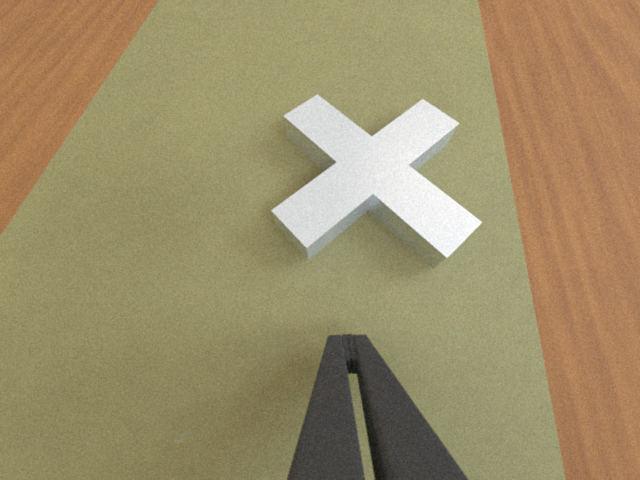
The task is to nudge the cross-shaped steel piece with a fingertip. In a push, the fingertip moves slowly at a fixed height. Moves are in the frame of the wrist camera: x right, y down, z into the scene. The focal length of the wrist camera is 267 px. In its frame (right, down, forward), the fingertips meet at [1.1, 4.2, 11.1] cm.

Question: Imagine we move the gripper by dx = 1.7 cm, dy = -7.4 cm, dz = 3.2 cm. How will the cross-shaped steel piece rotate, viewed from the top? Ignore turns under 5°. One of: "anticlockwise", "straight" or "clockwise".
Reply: straight
